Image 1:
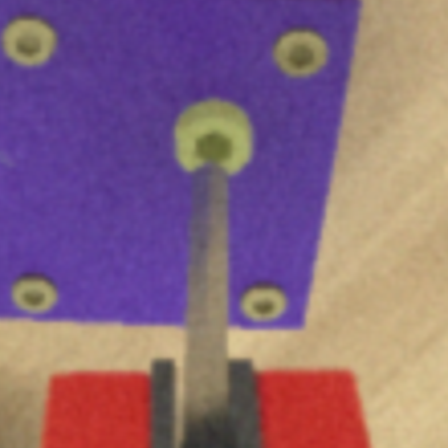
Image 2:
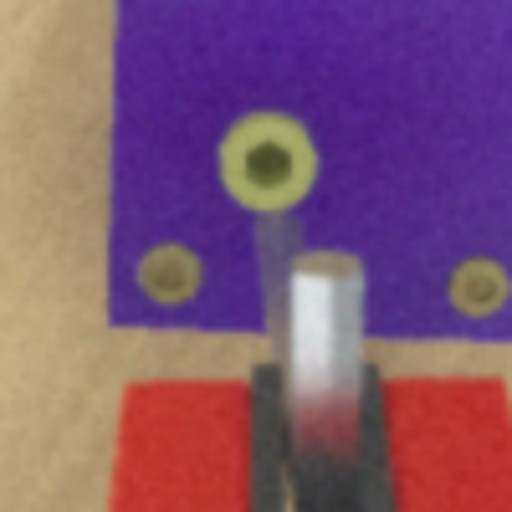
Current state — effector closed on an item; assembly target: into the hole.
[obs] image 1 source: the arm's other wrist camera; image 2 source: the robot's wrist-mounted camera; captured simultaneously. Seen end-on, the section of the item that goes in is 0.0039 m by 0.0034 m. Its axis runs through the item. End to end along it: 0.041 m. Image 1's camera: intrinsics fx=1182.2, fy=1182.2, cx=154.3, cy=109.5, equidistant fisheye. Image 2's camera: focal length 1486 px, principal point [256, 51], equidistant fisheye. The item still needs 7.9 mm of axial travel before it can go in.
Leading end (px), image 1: [210, 175]
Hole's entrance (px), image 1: [213, 148]
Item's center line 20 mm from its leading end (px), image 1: [206, 318]
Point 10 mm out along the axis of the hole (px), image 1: [217, 213]
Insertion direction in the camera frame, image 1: [0.01, -0.59, 0.81]
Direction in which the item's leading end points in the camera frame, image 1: [0.05, -0.53, 0.85]
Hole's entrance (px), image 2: [268, 165]
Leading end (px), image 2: [278, 228]
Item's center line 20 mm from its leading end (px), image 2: [297, 342]
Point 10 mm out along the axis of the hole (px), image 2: [269, 200]
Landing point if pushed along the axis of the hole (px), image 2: [276, 199]
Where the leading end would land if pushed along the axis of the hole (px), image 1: [207, 125]
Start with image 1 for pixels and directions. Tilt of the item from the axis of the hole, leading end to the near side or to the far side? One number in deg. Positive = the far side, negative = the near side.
+4.1
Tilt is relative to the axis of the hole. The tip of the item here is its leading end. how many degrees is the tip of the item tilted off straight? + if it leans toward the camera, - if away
-4.1°
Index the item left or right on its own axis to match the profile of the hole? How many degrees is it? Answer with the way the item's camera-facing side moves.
3.2° right
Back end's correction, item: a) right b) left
a
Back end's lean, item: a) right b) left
b
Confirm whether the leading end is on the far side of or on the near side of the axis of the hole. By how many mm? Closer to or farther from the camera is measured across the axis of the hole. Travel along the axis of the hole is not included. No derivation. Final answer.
2.9 mm to the near side
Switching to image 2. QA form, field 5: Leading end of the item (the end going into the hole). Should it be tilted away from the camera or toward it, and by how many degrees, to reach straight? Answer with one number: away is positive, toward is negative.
4.1°
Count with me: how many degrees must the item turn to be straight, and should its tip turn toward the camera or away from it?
4.1 degrees, away from the camera.
